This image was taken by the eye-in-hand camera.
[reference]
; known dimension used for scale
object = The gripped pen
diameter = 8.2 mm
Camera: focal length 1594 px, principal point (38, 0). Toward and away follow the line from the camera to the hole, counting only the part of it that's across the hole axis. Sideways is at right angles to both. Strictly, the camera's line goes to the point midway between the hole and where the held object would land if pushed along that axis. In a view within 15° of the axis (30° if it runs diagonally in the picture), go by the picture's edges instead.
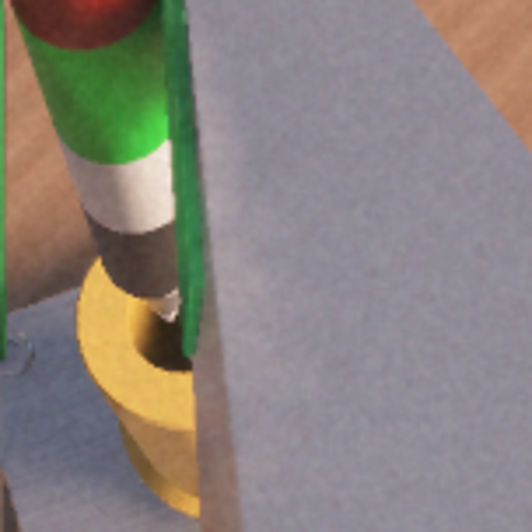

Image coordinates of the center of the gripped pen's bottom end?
(169, 316)

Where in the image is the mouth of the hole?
(182, 315)

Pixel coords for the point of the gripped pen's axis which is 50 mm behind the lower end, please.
(113, 96)

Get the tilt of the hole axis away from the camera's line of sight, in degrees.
16.7°

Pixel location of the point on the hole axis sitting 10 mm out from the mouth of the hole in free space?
(169, 286)

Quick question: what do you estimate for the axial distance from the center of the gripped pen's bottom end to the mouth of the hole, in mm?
11 mm

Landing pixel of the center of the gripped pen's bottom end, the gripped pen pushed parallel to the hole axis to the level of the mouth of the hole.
(183, 348)

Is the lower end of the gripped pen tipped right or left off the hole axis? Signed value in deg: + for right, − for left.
-3.0

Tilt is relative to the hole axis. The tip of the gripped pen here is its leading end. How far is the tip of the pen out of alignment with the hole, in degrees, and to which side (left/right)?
3.0 degrees, left

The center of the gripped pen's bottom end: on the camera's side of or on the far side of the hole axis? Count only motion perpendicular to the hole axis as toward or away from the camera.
camera's side

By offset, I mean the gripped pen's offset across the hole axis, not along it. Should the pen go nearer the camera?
No

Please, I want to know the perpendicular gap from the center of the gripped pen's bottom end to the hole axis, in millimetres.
3 mm
